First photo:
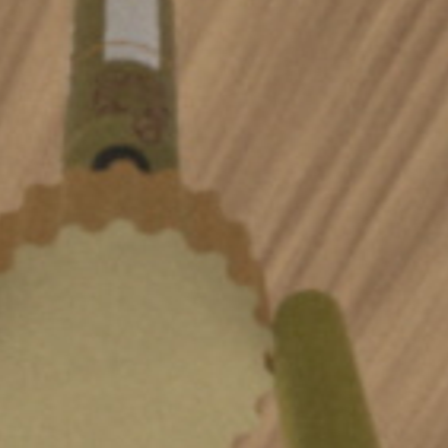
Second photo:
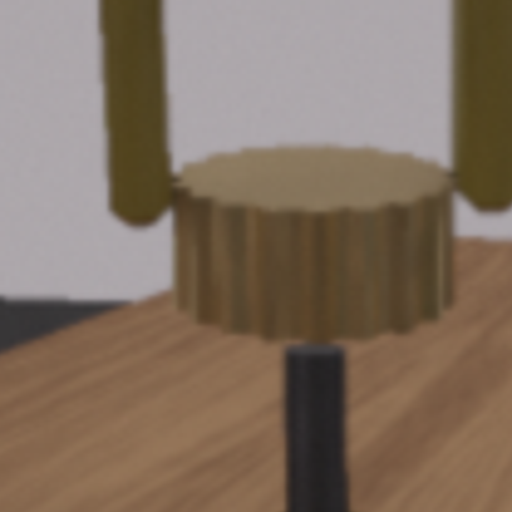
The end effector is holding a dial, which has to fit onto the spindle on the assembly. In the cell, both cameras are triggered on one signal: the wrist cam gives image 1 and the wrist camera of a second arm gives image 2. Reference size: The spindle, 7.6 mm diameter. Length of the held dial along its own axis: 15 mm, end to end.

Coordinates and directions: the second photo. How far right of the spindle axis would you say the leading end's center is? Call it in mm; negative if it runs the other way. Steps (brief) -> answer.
Leading end at [313, 297], spindle at [314, 348]
Gap along the axis ≈ 6.5 mm
Pushed straight on, it lands at [314, 351]
Its miss has a component of 0.3 px right
Scale that way ≈ 8.38 px/mm
Offset = 0.3 / 8.38 = 0.0 mm
Final answer: 0.0

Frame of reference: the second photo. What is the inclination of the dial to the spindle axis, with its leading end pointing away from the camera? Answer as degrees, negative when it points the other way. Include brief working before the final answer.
If it were straight, the dial would be seen about 81° from end-on
It's seen about 72° from end-on
Its back end leans 81 - 72 = 9° towards the camera, so its leading end points away from the camera
Final answer: 9

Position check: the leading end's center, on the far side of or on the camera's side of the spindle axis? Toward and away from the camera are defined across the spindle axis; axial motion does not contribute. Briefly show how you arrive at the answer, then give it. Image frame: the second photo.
The second photo: leading end at [313, 297], spindle at [314, 348]
The first photo: leading end at [118, 295], spindle at [118, 271]
Let g be the gap along the axis, d the offset away from the second photo's camera, and s the offset to the right in the second photo
s ≈ 0.0 mm
In the second photo it looks 6.1 mm out along the axis: 0.98 g + 0.19 d = 6.1
In the first photo it looks 2.6 mm out along the axis: 0.6 g + 0.8 d - 0.04 s = 2.6
Solving: g = 6.5 mm, d = -1.7 mm
Final answer: camera's side
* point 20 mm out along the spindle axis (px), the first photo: [116, 385]
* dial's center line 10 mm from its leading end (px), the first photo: [116, 340]
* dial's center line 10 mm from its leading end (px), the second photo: [313, 215]
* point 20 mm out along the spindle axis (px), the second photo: [311, 182]
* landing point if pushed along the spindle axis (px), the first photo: [119, 261]

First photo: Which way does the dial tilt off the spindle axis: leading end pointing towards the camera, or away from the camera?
away

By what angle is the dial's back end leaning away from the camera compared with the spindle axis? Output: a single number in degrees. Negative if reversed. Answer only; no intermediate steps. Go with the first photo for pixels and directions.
-9
